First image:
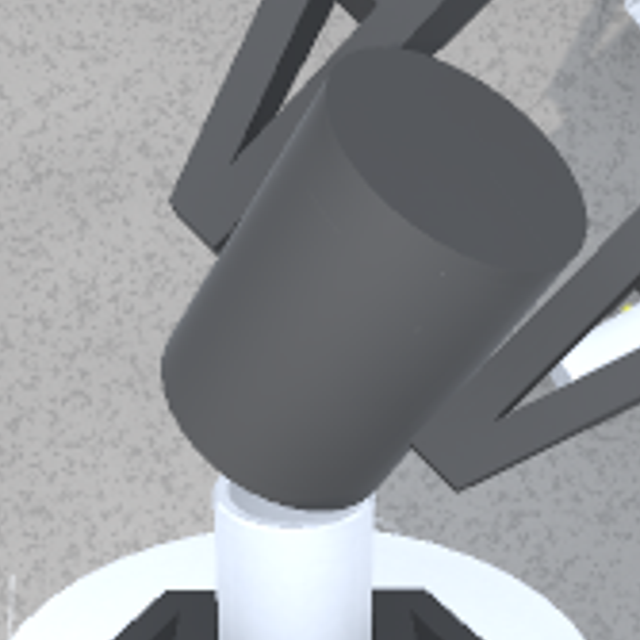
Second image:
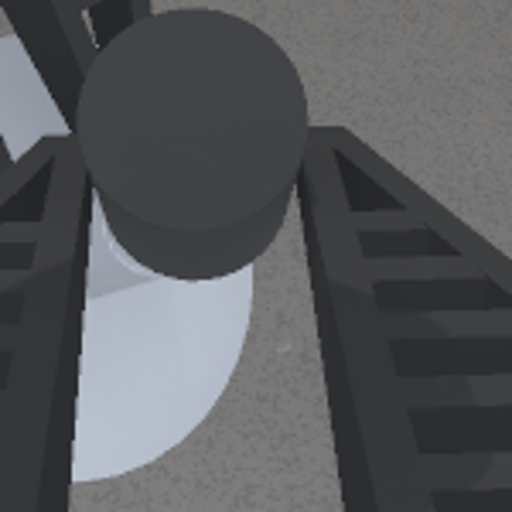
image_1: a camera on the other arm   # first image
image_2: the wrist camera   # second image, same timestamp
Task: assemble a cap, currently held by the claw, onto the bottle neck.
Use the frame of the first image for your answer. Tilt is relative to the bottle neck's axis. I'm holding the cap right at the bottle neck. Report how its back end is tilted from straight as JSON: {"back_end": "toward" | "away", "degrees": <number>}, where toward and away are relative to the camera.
{"back_end": "toward", "degrees": 20}
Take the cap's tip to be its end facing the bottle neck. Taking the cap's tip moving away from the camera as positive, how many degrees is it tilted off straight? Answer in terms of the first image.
20°
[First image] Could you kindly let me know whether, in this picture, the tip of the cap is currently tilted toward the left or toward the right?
The tip is tilted toward the left.
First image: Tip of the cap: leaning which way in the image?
Left
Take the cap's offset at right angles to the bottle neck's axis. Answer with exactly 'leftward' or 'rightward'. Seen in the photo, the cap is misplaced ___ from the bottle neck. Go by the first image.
leftward
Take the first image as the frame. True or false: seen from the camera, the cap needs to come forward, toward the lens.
False
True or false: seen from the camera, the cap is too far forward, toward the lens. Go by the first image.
True
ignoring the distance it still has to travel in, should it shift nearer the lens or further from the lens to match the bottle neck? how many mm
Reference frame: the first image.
further from the lens, 1.2 mm
